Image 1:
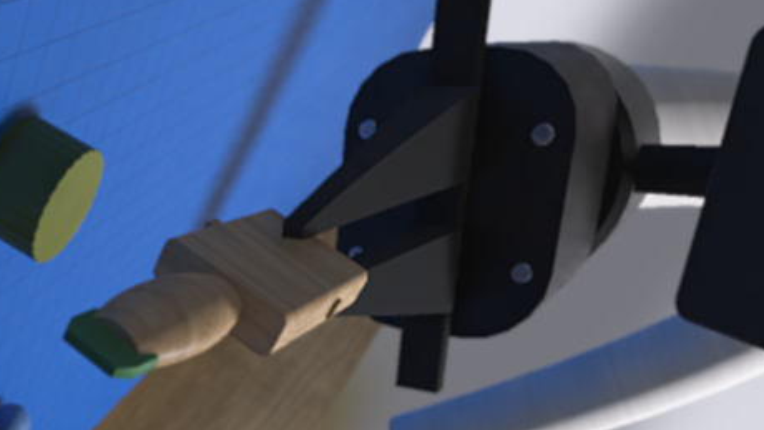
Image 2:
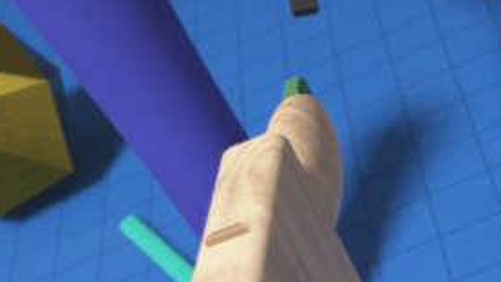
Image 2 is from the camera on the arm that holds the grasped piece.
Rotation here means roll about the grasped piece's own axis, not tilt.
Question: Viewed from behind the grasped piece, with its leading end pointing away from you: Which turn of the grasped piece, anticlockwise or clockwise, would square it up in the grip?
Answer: clockwise

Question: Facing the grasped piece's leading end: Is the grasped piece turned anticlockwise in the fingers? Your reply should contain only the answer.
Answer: no

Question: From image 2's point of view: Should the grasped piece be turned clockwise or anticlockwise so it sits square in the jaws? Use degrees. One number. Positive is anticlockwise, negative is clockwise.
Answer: -27

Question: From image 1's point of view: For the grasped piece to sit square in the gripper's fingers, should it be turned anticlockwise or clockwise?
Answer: anticlockwise
